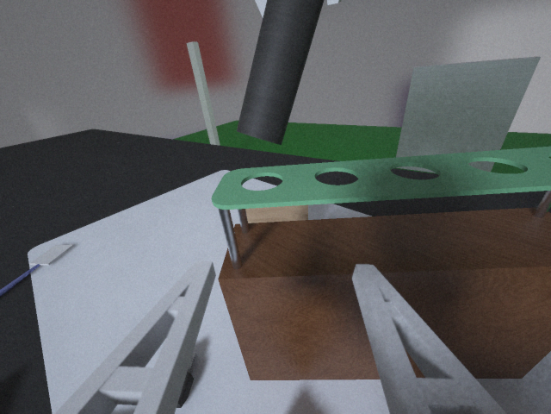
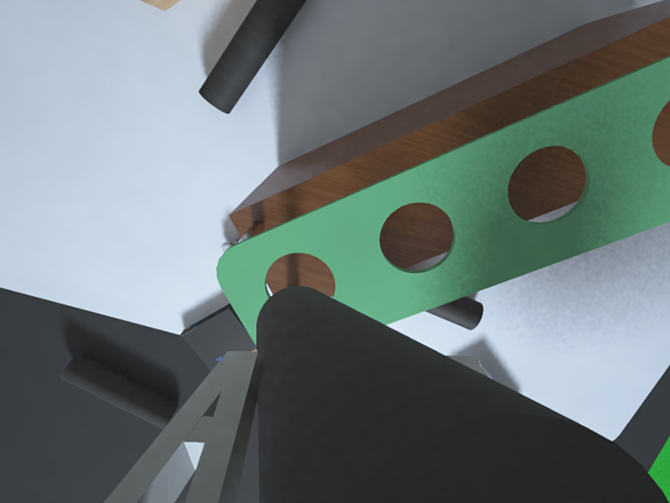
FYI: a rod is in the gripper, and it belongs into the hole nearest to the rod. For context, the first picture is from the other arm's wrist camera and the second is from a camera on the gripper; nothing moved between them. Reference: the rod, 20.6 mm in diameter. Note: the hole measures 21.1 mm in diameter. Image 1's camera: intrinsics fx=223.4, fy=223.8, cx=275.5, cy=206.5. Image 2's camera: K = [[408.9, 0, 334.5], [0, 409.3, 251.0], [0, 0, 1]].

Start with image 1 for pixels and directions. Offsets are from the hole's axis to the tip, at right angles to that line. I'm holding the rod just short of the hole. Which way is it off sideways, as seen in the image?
Right.
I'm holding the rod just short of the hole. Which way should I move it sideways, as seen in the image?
Left.
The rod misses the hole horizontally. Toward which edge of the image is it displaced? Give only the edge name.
right
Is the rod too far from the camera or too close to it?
Too close to the camera, by 1.9 mm.
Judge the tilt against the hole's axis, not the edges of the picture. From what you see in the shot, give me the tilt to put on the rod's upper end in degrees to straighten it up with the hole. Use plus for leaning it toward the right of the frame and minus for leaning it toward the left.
-22.7°
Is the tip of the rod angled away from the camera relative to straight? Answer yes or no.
no
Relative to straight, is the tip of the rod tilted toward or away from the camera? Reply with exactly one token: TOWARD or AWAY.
TOWARD
